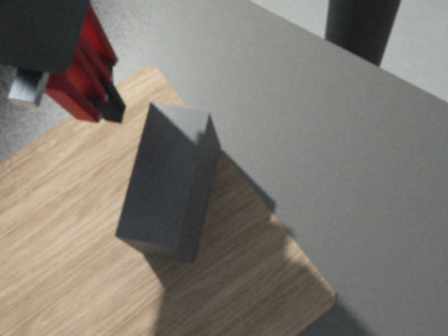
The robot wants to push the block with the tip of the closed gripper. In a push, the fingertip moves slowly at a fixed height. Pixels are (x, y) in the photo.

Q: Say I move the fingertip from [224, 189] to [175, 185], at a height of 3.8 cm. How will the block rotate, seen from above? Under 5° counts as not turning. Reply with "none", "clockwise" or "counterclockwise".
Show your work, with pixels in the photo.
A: In the photo, it goes mostly left.
The center of mass is at [173, 187].
The push's line passes through the center of mass.
Pushing left, through the center of mass, slides it with almost no turn.
Answer: none
